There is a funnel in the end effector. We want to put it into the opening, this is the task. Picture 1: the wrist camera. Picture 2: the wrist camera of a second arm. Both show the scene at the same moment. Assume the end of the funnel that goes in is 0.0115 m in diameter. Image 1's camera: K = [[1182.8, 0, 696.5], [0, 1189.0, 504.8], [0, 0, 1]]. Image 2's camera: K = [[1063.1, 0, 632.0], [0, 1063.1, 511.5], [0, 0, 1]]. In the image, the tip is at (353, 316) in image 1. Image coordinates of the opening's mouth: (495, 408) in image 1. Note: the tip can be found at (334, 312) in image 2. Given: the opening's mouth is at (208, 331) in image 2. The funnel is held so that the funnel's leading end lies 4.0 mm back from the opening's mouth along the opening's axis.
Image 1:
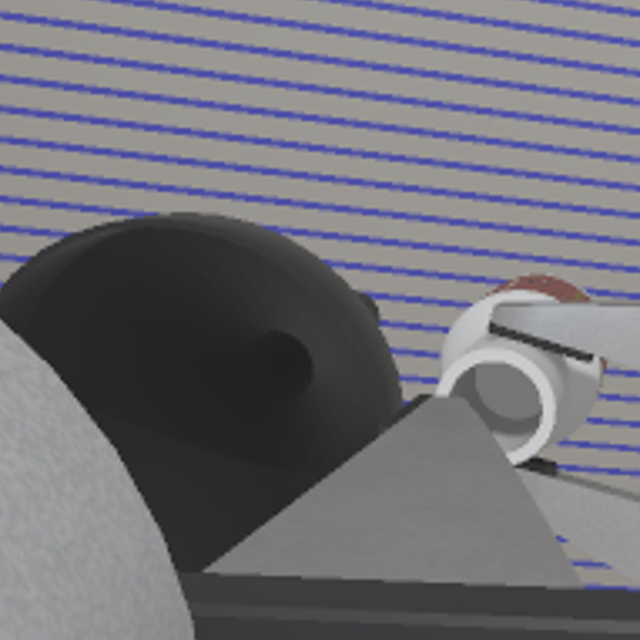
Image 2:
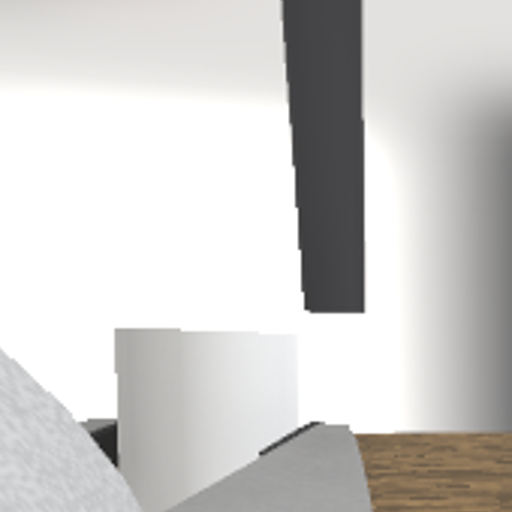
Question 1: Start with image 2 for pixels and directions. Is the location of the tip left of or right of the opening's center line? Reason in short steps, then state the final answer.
Tip at (334, 312), opening at (208, 331)
Gap along the axis ≈ 4.0 mm
Pushed straight in, it lands at (335, 339)
Its miss has a component of 125.8 px right
Scale that way ≈ 7.52 px/mm
Offset = 125.8 / 7.52 = 16.7 mm
Answer: Right
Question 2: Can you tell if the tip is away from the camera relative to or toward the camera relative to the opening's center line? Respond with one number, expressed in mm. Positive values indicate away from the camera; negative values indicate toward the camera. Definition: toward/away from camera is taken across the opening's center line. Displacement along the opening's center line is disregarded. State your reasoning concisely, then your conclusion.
Image 2: tip at (334, 312), opening at (208, 331)
Image 1: tip at (353, 316), opening at (495, 408)
Let g be the gap along the axis, d the offset away from image 2's camera, and s the offset to the right in image 2
s ≈ 16.7 mm
In image 2 it looks 3.6 mm out along the axis: 1.0 g - 0.02 d = 3.6
In image 1 it looks -28.9 mm across the axis (right is positive): -0.81 d - 0.59 s = -28.9
Solving: g = 4.1 mm, d = 23.5 mm
Answer: 23.5
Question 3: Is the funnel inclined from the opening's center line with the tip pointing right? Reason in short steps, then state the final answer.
Tip at (334, 312)
30 mm back along its center line: (326, 106)
If it were straight, that would be at (332, 107)
The difference has a component of 6.7 px left
At about 7.04 px/mm, that's 6.7 / 7.04 = 1.0 mm
Its back end leans asin(1.0 / 30) = 2° that way, so its tip points right
Answer: Yes
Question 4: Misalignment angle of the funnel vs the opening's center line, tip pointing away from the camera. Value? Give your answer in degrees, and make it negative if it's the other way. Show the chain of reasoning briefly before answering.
Tip at (334, 312)
30 mm back along its center line: (326, 106)
If it were straight, that would be at (332, 107)
The difference has a component of 1.0 px toward the camera
At about 1.52 px/mm, that's 1.0 / 1.52 = 0.7 mm
Its back end leans asin(0.7 / 30) = 1° that way, so its tip points away from the camera
Answer: 1
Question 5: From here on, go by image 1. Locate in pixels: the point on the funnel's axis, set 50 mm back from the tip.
(269, 371)
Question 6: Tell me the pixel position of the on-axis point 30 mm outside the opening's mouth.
(469, 444)
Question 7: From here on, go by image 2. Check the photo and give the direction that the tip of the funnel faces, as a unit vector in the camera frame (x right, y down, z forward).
[0.00, 0.99, 0.17]
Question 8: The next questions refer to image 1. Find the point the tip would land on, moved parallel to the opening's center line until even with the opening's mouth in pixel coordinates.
(358, 314)
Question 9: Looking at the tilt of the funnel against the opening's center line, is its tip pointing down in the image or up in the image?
Up
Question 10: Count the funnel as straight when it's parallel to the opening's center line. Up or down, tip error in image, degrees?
Up 2°
